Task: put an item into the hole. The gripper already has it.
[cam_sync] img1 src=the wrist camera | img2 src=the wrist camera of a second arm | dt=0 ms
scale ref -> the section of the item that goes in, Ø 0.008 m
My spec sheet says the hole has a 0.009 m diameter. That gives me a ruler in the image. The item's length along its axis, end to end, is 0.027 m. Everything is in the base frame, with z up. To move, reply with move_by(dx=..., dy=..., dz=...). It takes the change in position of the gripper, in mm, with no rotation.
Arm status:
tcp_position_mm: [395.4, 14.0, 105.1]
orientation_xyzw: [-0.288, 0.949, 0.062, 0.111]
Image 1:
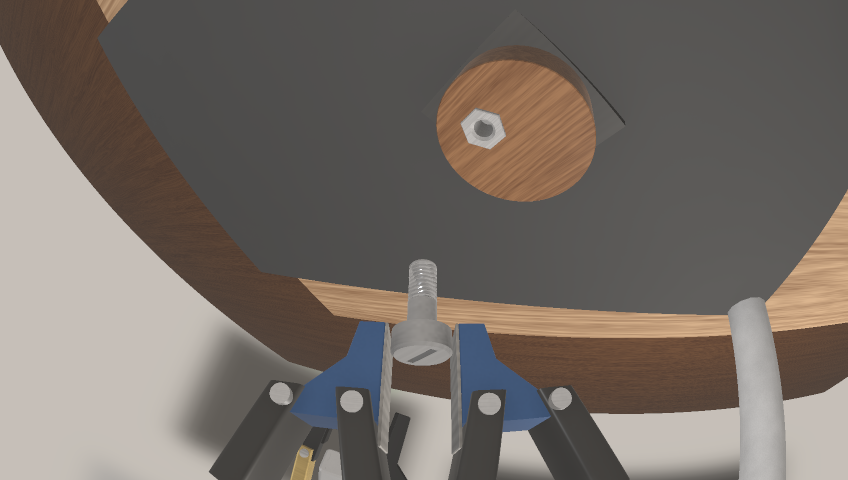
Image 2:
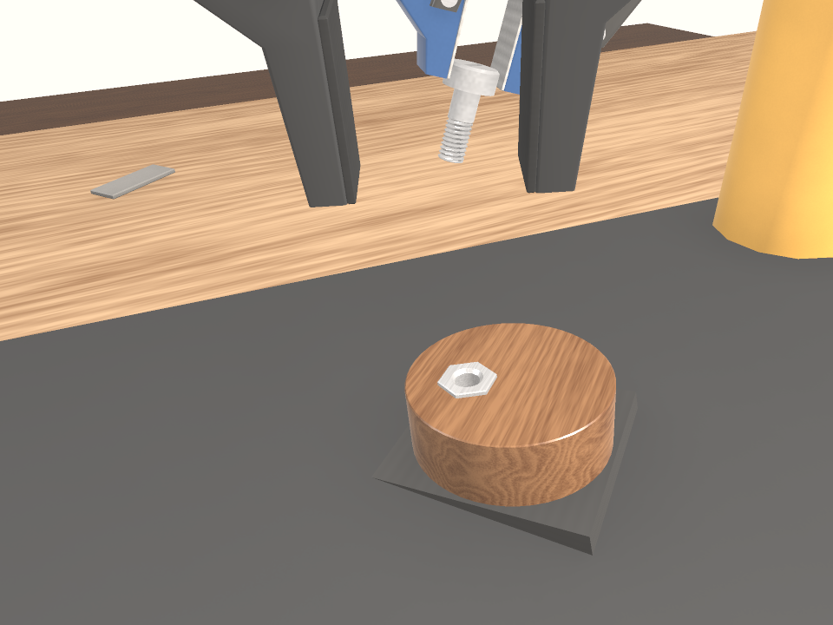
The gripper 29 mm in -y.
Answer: move_by(dx=0.0, dy=-29.0, dz=0.0)
